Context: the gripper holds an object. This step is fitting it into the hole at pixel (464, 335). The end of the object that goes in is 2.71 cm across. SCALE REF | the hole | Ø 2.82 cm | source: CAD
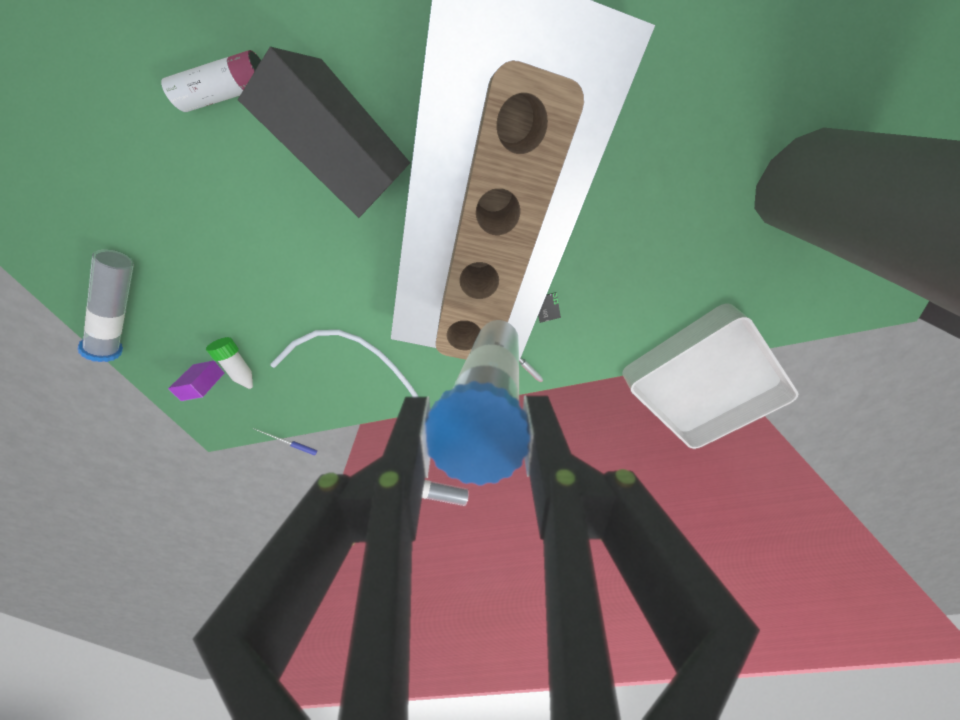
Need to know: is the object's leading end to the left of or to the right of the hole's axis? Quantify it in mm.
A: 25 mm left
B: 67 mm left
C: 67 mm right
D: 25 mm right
D
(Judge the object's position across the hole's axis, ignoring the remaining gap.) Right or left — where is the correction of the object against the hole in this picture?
Left
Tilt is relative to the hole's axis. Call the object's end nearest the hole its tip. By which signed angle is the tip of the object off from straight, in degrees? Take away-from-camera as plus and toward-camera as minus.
+20°
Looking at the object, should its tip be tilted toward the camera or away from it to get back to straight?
toward
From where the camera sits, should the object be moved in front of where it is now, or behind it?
behind
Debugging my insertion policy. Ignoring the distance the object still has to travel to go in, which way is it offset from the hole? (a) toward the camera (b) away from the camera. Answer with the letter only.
a
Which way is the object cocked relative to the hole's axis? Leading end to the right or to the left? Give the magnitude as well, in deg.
6° right
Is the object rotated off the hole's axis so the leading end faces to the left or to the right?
right
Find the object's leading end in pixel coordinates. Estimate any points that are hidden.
(498, 339)
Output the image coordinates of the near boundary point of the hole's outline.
(463, 320)
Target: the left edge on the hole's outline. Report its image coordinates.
(446, 336)
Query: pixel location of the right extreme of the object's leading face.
(516, 339)
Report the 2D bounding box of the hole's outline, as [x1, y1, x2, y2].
[446, 320, 482, 350]
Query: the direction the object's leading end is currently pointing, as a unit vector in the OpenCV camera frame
[0.10, -0.29, 0.95]
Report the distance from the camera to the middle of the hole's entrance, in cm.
27.6 cm
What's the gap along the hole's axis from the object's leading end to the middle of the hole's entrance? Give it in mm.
35 mm
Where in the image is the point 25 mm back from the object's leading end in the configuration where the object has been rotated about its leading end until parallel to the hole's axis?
(500, 362)
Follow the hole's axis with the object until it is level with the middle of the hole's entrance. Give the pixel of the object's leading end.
(496, 313)
